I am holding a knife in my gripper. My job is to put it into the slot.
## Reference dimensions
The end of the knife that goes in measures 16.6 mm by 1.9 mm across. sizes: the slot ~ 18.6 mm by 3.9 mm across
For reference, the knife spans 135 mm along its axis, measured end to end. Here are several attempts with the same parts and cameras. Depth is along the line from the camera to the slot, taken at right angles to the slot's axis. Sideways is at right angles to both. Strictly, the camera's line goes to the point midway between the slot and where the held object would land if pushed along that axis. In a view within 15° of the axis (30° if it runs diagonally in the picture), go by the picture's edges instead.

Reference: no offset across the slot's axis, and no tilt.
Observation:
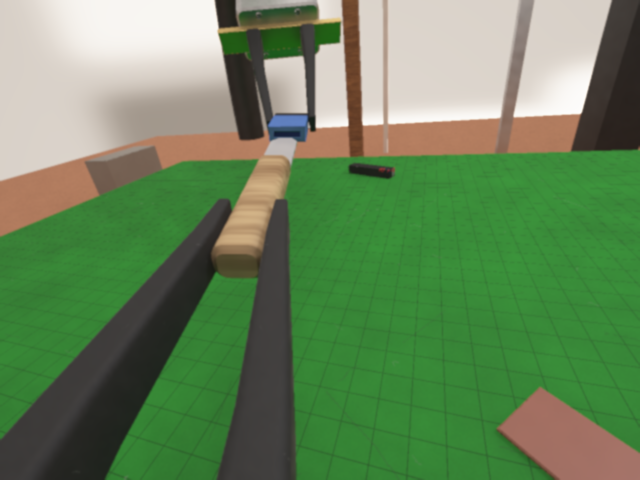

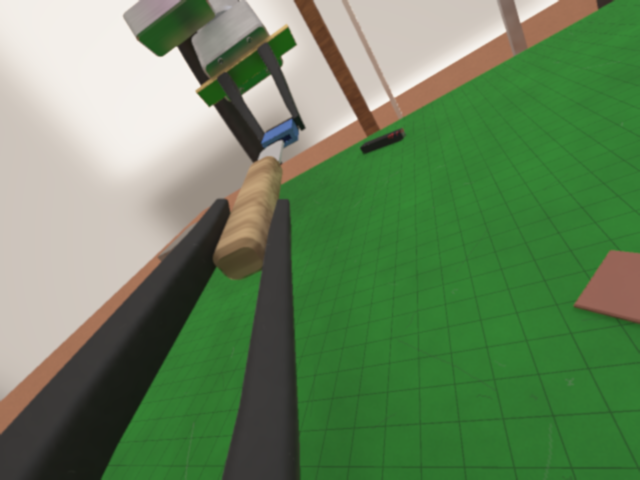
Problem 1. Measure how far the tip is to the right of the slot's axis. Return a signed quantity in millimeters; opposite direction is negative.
-3

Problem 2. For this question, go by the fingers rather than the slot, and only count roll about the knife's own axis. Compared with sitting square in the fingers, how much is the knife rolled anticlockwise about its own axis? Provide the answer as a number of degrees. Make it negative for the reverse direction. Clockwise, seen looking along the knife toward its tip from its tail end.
27

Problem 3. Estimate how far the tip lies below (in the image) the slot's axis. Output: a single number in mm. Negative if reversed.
-5

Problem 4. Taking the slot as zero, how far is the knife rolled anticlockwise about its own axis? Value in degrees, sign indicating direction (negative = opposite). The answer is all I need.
1

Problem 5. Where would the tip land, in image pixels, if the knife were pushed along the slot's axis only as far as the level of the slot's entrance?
[275, 135]

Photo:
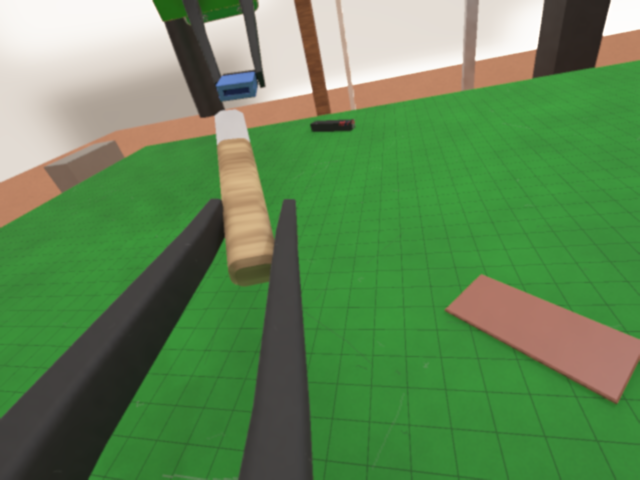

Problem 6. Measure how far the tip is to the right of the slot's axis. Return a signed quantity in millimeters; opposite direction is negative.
0

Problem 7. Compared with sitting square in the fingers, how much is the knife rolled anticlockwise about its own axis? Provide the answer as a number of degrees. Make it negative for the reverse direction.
-2

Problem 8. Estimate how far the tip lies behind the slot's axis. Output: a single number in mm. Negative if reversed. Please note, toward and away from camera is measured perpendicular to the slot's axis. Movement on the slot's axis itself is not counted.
2

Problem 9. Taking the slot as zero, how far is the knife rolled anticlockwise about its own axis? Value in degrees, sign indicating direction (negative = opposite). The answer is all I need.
-6

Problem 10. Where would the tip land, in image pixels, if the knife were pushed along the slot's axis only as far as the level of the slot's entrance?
[235, 93]

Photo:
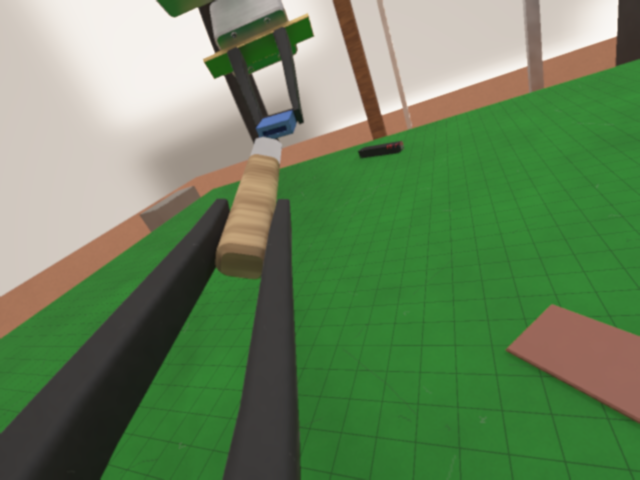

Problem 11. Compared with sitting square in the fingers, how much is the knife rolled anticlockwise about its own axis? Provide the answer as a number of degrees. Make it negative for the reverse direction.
-13

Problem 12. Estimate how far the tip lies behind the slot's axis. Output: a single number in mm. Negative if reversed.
-3

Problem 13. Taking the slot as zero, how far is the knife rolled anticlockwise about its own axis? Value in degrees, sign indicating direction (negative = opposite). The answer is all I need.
-28

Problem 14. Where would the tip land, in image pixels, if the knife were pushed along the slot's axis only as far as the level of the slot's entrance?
[275, 127]

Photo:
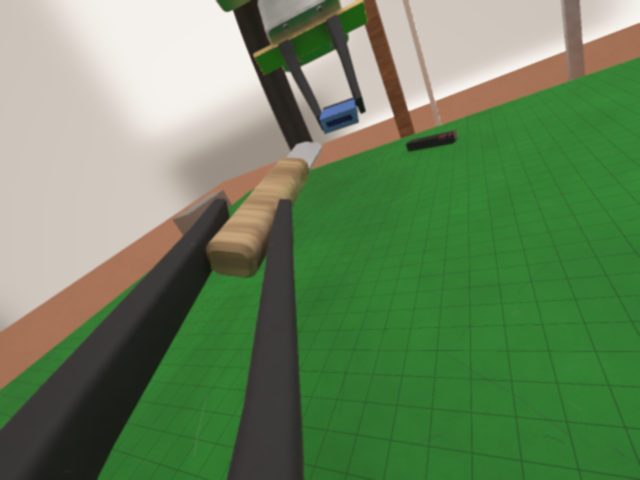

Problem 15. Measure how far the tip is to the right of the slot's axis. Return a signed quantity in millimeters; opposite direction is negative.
-17

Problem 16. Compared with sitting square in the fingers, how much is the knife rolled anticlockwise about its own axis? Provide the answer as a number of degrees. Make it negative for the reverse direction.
0

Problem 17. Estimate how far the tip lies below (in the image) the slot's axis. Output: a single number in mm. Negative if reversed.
9

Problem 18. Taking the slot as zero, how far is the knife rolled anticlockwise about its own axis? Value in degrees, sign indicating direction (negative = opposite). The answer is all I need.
-19

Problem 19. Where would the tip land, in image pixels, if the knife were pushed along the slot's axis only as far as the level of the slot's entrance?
[314, 133]

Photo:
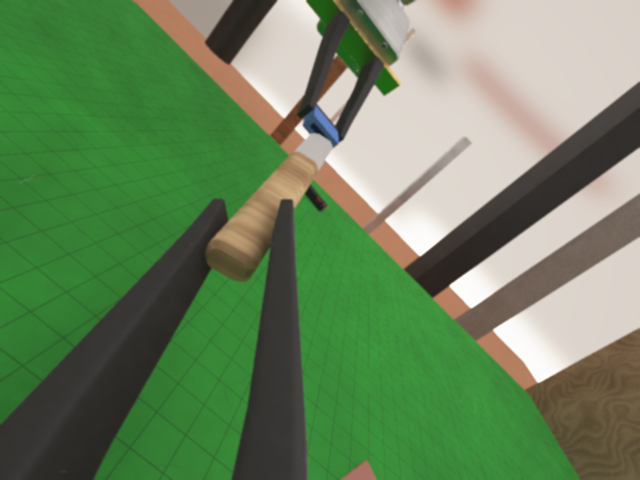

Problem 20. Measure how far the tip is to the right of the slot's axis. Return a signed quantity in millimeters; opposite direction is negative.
2

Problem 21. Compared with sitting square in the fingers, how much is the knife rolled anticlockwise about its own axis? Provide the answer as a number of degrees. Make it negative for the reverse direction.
-29

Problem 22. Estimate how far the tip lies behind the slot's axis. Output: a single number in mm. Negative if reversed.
-1

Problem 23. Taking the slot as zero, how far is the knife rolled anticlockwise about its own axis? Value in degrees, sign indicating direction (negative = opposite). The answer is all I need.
20

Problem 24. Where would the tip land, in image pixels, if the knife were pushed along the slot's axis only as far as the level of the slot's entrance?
[324, 133]

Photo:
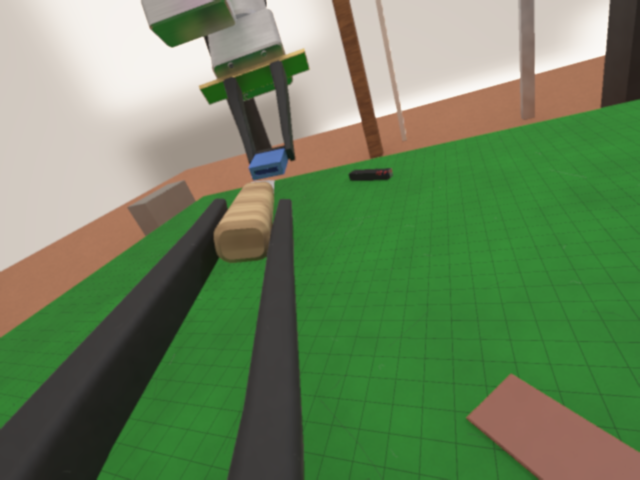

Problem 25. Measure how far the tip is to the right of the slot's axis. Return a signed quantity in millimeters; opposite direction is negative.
0

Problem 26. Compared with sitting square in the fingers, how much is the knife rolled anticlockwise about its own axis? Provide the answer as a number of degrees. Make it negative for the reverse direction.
3

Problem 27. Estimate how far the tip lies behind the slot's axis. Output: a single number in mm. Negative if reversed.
-3

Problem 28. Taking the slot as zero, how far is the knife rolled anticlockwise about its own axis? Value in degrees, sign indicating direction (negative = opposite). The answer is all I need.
-10

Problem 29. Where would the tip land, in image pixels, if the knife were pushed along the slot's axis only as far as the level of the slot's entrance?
[268, 168]
